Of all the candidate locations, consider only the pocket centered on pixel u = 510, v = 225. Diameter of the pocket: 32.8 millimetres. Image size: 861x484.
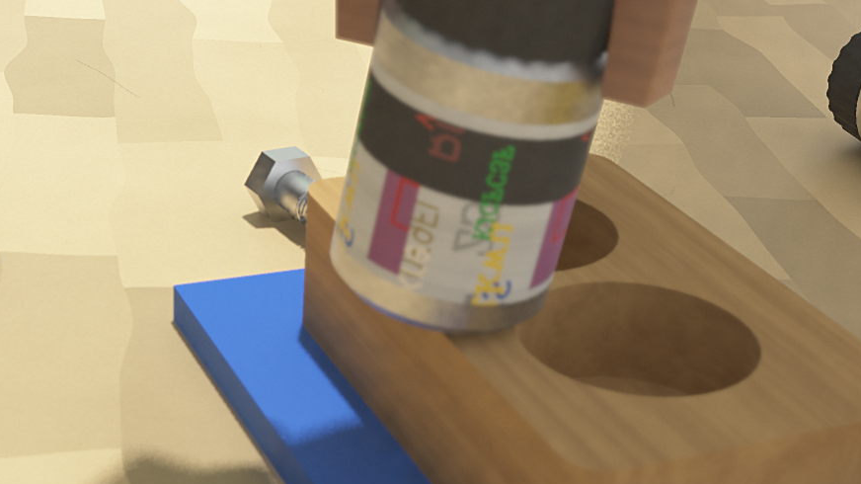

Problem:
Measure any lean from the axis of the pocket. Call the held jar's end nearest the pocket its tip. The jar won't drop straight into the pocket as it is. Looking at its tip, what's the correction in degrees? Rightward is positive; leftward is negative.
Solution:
+8.5°

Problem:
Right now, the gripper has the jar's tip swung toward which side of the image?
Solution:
Left

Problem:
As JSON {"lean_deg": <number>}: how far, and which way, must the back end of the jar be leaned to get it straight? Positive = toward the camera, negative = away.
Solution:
{"lean_deg": -2.7}

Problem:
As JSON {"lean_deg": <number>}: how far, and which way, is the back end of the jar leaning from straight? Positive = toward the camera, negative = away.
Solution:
{"lean_deg": 2.7}

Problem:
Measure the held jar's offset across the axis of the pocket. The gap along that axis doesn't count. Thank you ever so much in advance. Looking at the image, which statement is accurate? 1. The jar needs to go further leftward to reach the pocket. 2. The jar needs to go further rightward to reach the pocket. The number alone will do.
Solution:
2

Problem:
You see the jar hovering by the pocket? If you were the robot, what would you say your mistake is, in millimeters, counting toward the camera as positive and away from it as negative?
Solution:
+27 mm

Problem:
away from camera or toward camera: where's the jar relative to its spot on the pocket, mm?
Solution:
toward camera, 27 mm
